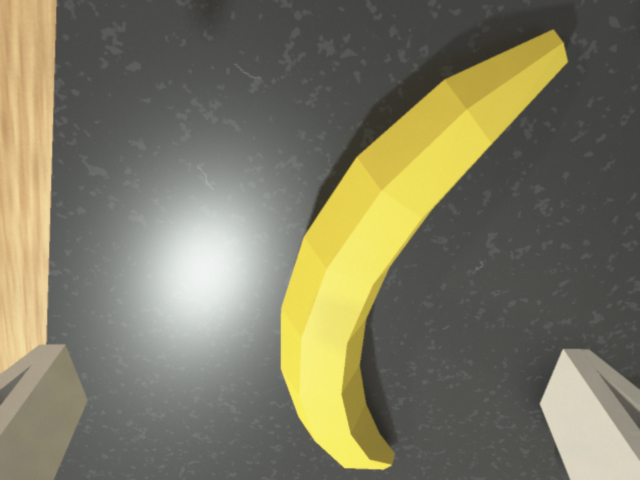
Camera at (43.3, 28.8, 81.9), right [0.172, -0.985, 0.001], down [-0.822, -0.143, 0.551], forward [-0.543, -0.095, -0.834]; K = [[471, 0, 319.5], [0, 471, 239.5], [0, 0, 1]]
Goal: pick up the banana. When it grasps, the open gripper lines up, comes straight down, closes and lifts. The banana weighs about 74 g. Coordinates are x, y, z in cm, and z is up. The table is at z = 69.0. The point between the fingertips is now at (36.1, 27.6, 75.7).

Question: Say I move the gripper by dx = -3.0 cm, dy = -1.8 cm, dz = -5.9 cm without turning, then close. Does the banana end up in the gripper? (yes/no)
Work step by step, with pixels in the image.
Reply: Open fingertips: (218, 303) and (491, 305)
Their height above the table: 0.8 cm
Way in: clear.
The fingers overlap it by 1.6 cm from their tips.
Width at the pads: 3.0 cm
Once gripped, the pads press on it about 5° from head-on.
Weight: about 74 g
Center of mass: (355, 315), 1.1 cm horizontally from the middle of where it's gripped
The pads can hold that.
Answer: yes

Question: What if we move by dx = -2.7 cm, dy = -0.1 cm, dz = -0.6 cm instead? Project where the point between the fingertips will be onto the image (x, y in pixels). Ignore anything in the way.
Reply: (301, 431)

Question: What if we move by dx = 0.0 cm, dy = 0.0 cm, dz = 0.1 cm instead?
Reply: (314, 380)

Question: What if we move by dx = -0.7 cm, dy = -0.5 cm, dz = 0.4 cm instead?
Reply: (333, 419)

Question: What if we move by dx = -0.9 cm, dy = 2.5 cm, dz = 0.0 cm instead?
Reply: (186, 390)

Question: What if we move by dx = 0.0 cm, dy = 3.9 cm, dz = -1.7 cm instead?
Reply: (136, 291)

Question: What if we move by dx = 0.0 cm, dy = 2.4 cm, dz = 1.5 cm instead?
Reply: (166, 429)

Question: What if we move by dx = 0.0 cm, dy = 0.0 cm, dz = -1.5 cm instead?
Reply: (315, 320)
